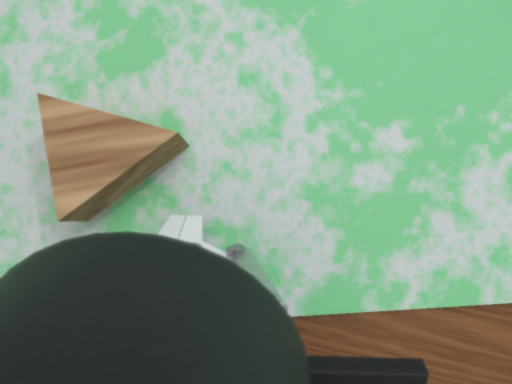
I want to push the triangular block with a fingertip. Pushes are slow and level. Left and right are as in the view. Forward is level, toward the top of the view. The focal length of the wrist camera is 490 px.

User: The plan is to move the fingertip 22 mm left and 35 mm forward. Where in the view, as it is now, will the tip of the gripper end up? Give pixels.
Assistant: (129, 146)

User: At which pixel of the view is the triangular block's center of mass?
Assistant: (104, 154)

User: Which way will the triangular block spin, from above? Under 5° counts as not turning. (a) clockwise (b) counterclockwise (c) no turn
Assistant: b

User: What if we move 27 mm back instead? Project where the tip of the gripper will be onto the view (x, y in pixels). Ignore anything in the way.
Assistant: (186, 312)
